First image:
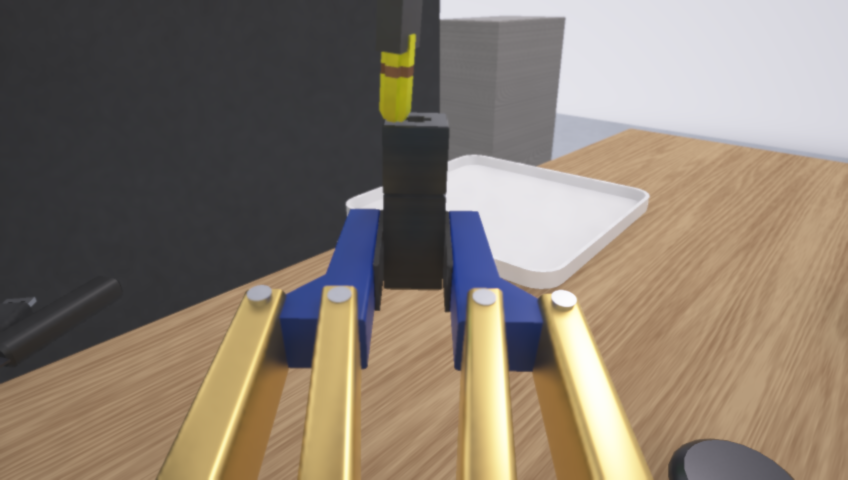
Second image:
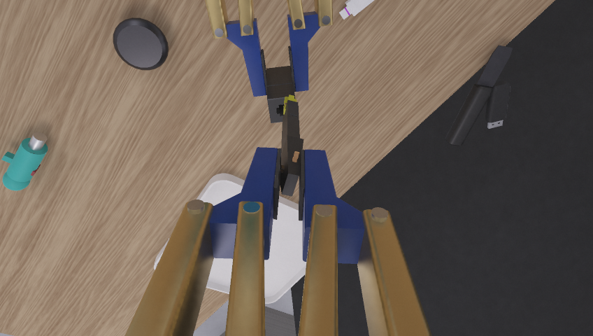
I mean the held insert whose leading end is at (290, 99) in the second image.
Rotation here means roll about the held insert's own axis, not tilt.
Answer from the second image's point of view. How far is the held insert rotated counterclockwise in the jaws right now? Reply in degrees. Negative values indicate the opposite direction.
-13

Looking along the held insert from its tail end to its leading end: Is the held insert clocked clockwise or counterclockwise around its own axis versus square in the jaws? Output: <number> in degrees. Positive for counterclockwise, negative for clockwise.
-13

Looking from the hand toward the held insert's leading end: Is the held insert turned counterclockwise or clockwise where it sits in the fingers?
Clockwise
